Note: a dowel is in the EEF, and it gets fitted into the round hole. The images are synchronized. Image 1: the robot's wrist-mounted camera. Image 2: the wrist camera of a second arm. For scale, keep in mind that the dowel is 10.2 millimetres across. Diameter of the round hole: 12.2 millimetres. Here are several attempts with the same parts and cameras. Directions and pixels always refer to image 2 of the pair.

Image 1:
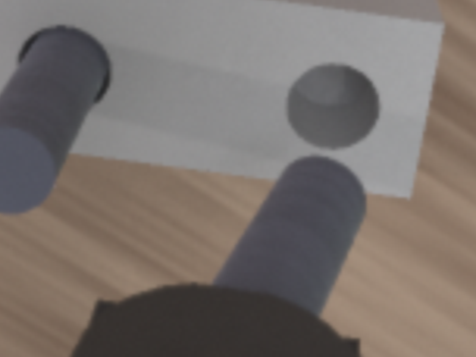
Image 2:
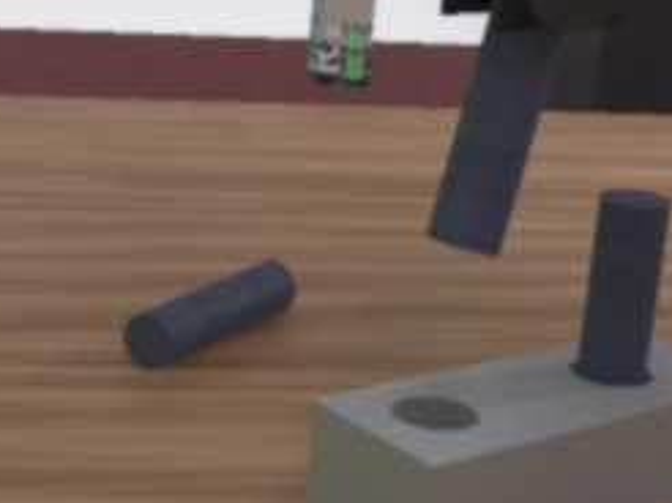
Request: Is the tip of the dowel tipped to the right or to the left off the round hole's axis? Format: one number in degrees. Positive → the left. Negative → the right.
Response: 10
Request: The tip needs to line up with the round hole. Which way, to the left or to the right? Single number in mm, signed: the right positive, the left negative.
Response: -1.2
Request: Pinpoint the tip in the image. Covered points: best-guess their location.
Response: x=462, y=246

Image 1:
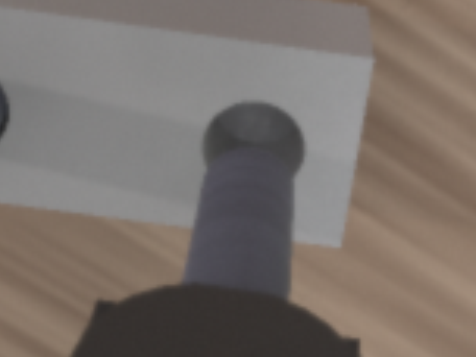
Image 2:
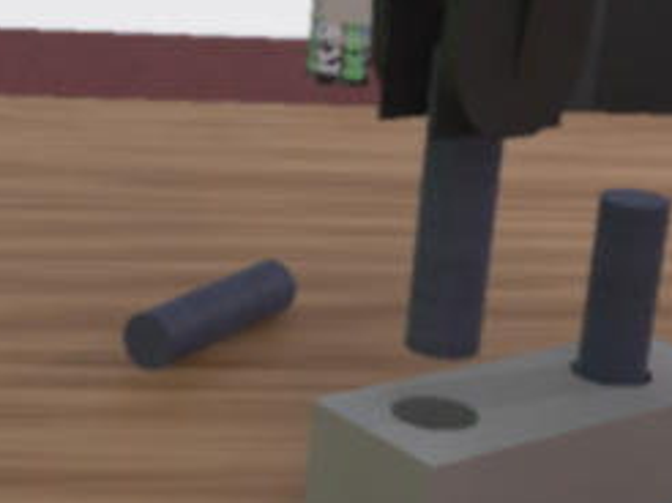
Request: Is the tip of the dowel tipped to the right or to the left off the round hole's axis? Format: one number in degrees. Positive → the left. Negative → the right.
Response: 0
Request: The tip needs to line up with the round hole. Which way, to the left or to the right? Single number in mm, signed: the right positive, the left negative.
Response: 0.0
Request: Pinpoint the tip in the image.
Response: x=442, y=346

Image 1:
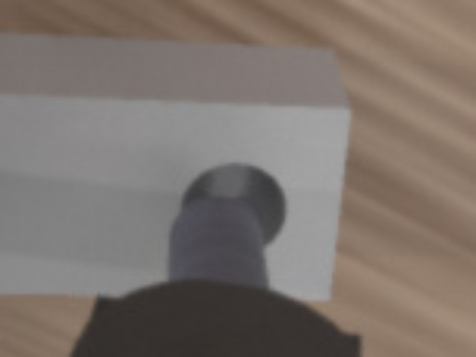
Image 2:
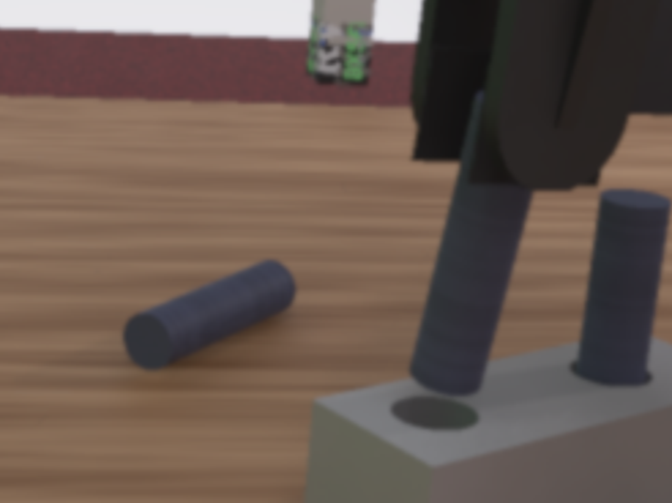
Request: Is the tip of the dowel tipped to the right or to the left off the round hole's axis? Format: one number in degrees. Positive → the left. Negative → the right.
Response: 7
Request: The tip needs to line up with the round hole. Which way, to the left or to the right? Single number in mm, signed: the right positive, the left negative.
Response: -0.9
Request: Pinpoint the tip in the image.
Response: x=445, y=376

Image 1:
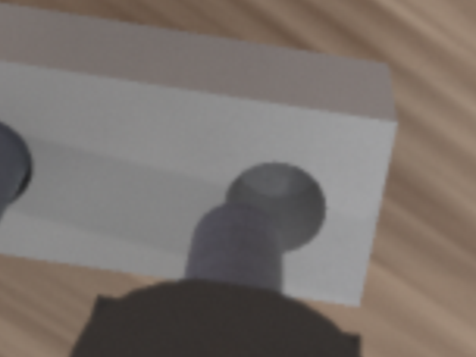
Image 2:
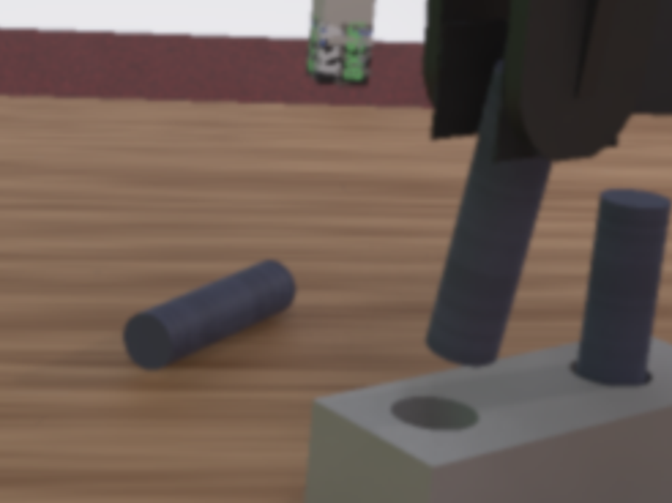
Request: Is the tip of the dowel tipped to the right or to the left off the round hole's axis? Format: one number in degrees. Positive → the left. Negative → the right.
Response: 8
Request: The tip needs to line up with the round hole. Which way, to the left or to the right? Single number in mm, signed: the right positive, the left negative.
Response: -2.6
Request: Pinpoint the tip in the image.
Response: x=461, y=347
